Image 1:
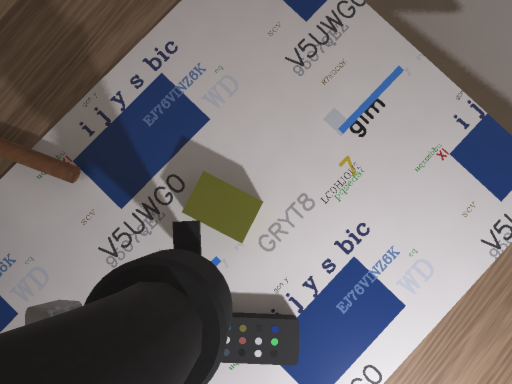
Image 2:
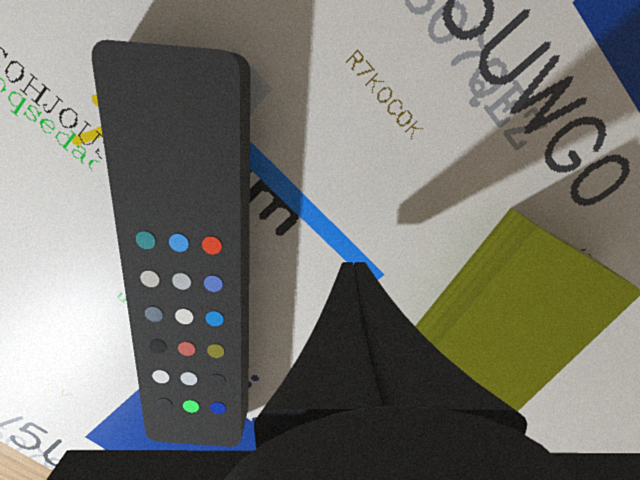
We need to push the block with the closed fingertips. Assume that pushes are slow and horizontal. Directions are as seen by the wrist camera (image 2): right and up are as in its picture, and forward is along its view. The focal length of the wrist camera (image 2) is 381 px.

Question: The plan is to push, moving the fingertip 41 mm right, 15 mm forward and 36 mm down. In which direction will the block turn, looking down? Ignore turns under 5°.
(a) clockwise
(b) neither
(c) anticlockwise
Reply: c

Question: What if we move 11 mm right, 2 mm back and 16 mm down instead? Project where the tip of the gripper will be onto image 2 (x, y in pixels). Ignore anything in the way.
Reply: [382, 314]
